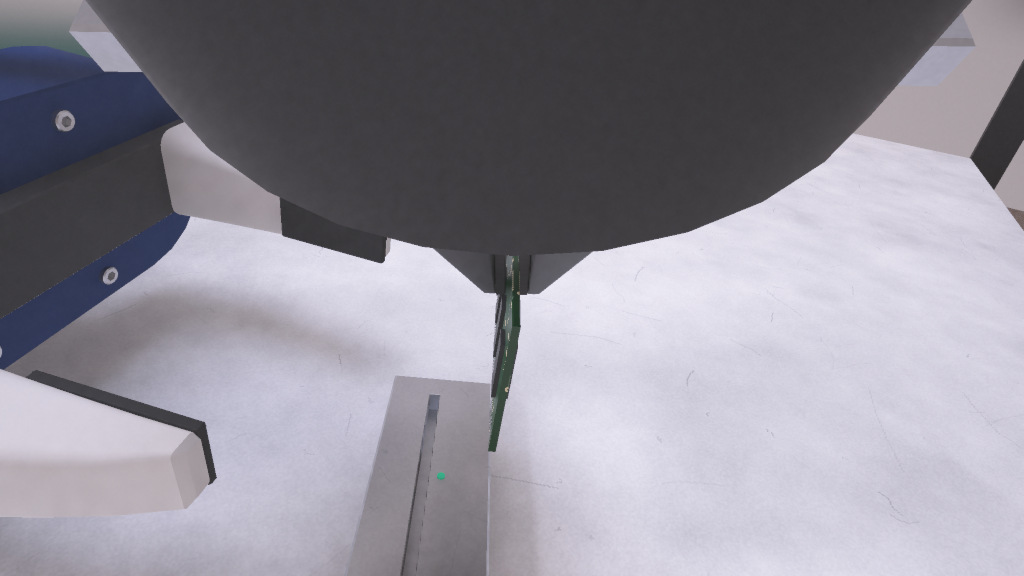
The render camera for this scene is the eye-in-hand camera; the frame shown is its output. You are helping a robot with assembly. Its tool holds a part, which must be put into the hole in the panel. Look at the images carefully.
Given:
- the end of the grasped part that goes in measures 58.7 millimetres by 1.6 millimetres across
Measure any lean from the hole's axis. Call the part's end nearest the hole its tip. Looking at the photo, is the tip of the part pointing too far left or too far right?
It's pointing too far left.

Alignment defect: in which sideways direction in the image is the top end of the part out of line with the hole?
Right

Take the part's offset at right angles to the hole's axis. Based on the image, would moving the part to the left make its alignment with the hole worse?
No

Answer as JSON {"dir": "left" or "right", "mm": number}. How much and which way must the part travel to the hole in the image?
{"dir": "left", "mm": 15.3}

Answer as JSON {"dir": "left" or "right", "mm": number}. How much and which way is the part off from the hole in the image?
{"dir": "right", "mm": 15.3}

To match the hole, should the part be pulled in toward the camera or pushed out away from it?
Pulled in

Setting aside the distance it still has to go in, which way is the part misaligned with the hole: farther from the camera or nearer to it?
Farther
